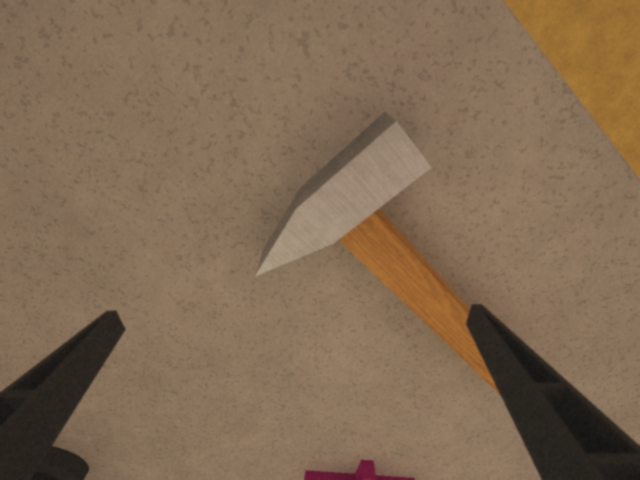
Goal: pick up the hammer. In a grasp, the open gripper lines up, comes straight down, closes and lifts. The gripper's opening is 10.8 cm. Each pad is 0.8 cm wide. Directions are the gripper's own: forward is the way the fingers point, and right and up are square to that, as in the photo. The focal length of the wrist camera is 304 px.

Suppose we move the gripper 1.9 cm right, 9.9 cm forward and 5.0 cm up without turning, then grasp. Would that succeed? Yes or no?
No

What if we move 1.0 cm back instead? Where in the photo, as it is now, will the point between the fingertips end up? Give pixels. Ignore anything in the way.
(290, 343)

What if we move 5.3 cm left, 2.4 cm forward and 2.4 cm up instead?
(139, 215)

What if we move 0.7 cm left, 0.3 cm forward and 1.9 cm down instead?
(277, 350)

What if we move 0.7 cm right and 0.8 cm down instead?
(315, 334)
